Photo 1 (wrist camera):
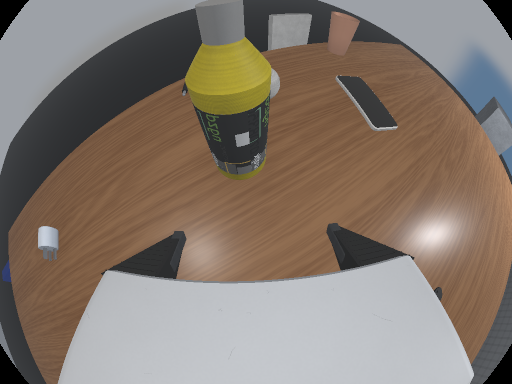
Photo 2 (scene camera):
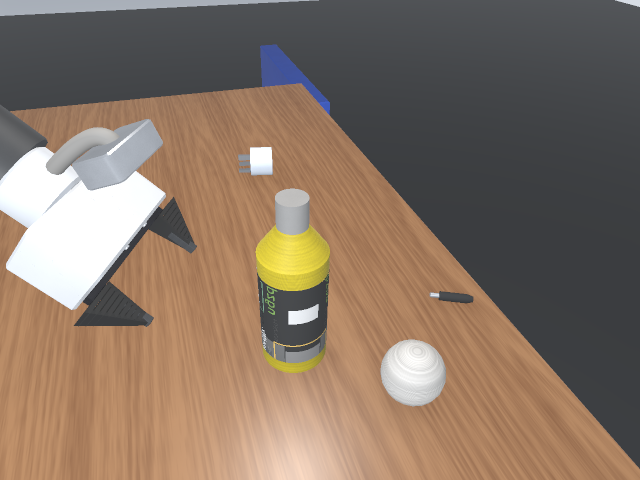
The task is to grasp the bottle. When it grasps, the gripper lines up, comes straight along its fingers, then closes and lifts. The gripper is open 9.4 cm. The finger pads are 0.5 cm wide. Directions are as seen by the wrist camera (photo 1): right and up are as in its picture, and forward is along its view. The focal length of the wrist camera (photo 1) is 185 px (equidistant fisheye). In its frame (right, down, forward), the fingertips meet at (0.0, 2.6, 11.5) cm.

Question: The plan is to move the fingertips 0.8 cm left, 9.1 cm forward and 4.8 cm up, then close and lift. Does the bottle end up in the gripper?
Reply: No
